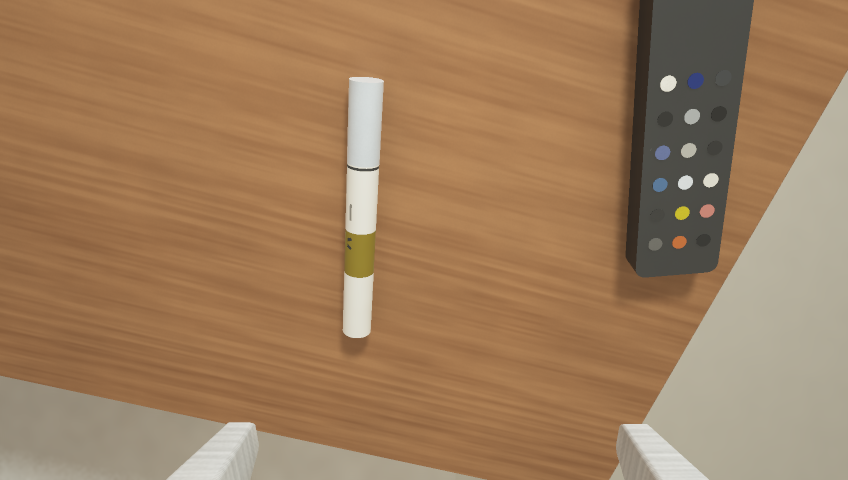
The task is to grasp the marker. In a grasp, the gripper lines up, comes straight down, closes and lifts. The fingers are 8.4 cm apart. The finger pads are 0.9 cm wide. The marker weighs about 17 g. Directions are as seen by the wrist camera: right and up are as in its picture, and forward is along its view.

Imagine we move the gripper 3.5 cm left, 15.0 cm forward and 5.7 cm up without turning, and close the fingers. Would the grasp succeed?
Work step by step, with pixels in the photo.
Open fingertips: (278, 217) and (443, 216)
Their height above the table: 1.4 cm
Way in: clear.
The fingers overlap it by 0.2 cm from their tips.
They meet a corner or a slope.
That's too steep for friction to hold.
Answer: No

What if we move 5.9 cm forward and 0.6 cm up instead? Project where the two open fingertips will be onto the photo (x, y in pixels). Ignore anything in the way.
(309, 355) and (555, 355)

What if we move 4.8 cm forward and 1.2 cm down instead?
(302, 419) and (563, 420)

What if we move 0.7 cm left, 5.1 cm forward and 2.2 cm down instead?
(281, 445) and (539, 446)

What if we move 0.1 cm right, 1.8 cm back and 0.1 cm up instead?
(236, 464) and (657, 466)

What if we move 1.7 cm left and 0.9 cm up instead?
(186, 398) and (545, 398)

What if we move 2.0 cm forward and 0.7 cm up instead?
(280, 381) and (590, 382)

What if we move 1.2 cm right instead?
(310, 435) and (671, 436)
